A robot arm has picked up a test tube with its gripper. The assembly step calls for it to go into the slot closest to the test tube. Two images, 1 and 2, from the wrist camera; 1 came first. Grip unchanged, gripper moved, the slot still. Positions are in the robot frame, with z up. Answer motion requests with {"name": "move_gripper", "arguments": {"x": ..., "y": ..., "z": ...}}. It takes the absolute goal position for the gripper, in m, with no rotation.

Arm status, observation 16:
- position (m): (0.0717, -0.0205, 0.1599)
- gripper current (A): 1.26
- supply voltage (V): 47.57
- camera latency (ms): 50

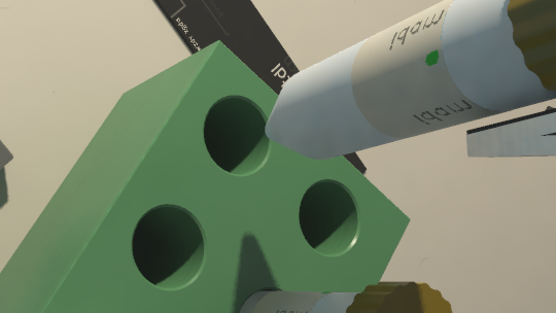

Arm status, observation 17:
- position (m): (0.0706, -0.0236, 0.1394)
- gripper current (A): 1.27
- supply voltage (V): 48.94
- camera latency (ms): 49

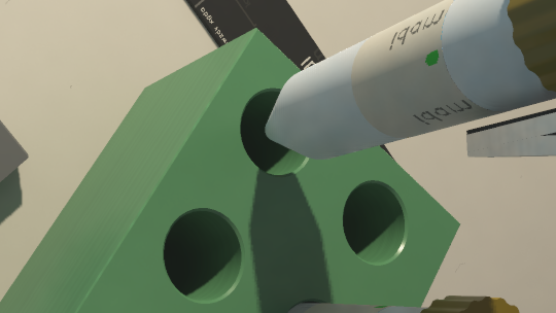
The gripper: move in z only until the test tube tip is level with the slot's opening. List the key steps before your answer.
Now at (0.0706, -0.0236, 0.1394)
Move by (0.0000, 0.0000, -0.0020)
x: 0.0706 + 0.0000 = 0.0706
y: -0.0236 + 0.0000 = -0.0236
z: 0.1394 - 0.0020 = 0.1374
Answer: {"name": "move_gripper", "arguments": {"x": 0.0706, "y": -0.0236, "z": 0.1374}}
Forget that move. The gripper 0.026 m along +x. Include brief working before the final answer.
Now at (0.0706, -0.0236, 0.1394)
Move by (0.0260, 0.0000, 0.0000)
x: 0.0706 + 0.0260 = 0.0966
y: -0.0236 + 0.0000 = -0.0236
z: 0.1394 + 0.0000 = 0.1394
Answer: {"name": "move_gripper", "arguments": {"x": 0.0966, "y": -0.0236, "z": 0.1394}}
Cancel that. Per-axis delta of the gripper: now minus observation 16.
(-0.0011, -0.0031, -0.0205)
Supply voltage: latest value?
48.94 V
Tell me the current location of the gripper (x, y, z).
(0.0706, -0.0236, 0.1394)
